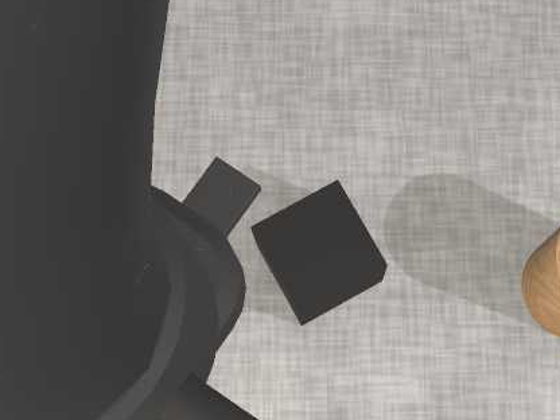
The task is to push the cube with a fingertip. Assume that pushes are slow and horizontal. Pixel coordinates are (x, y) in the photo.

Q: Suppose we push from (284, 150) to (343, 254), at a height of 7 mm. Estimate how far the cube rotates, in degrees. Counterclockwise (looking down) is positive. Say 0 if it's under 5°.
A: -44
